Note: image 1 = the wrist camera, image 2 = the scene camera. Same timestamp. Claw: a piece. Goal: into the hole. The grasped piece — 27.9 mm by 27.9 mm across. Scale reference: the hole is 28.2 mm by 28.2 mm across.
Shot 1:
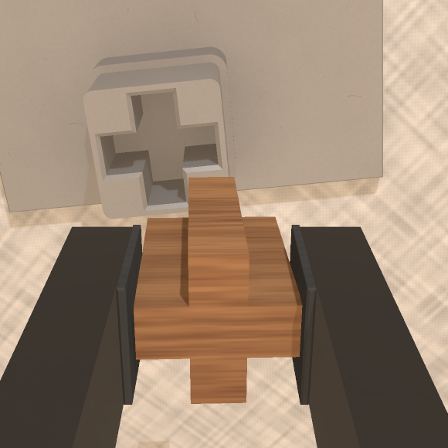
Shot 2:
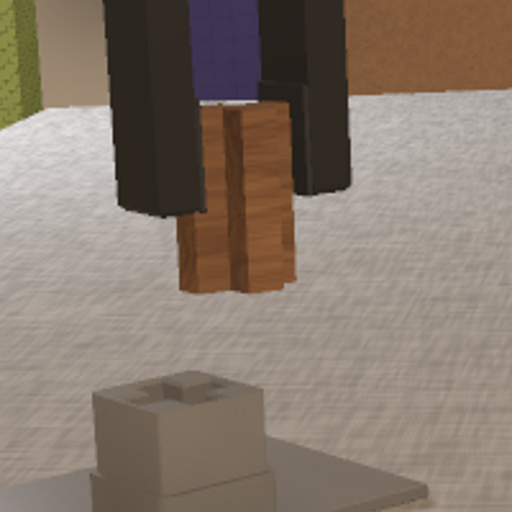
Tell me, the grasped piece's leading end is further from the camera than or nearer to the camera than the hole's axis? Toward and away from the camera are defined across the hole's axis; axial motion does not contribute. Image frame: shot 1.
Further

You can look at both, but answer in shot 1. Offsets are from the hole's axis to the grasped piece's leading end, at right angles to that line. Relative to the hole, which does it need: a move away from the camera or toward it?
toward

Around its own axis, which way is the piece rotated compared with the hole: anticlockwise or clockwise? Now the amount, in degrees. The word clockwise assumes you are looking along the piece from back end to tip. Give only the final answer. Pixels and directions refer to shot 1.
6° clockwise

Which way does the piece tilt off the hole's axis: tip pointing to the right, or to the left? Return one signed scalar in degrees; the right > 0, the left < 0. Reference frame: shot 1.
-1

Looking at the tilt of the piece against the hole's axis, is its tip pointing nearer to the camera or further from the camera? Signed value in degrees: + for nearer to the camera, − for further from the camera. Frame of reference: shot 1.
-3

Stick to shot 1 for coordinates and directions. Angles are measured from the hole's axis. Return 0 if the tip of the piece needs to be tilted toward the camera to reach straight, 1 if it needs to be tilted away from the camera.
0

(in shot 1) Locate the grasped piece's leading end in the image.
(211, 238)

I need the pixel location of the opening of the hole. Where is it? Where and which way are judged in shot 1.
(159, 151)

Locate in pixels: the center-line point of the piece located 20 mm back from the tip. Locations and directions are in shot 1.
(214, 274)

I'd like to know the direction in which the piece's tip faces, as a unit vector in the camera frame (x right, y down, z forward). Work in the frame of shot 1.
[-0.03, -0.41, 0.91]

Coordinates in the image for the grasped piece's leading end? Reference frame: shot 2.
(238, 286)

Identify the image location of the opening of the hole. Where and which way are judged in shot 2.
(176, 391)

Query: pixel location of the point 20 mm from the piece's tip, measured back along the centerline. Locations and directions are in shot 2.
(234, 205)

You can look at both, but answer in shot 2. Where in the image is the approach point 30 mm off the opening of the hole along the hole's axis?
(169, 274)

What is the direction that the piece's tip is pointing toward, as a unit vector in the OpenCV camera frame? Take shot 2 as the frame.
[0.06, 0.97, 0.23]

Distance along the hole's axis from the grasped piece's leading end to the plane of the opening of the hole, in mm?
26.6 mm

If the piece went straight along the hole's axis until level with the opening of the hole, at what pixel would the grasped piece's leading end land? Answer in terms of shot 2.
(243, 390)

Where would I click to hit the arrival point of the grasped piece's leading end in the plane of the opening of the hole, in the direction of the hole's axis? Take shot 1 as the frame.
(212, 196)

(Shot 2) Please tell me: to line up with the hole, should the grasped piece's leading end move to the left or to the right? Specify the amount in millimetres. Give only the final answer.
16.9 mm left

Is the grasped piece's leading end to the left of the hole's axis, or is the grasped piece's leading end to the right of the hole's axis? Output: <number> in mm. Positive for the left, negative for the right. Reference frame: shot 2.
-16.9
